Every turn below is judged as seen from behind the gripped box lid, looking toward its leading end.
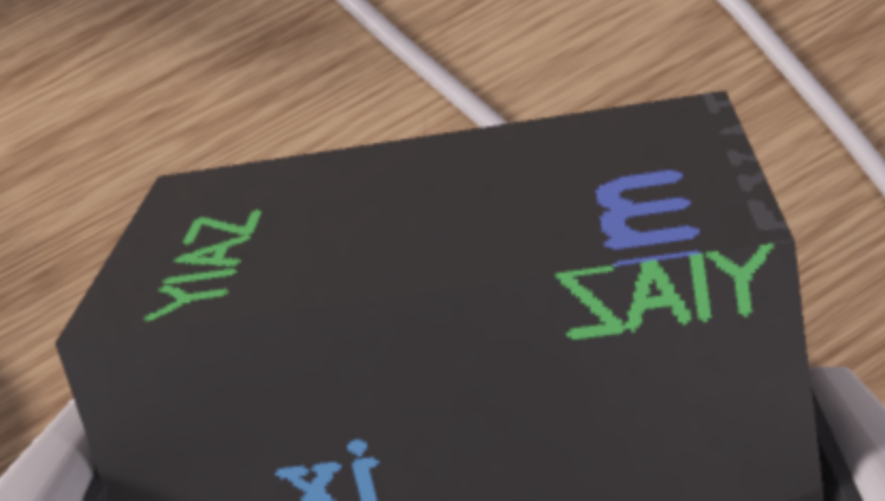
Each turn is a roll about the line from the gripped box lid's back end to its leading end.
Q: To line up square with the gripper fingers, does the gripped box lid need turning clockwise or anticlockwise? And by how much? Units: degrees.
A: Clockwise, 9.2 deg

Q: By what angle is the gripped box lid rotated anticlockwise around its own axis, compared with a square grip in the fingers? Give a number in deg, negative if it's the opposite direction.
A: 9.2
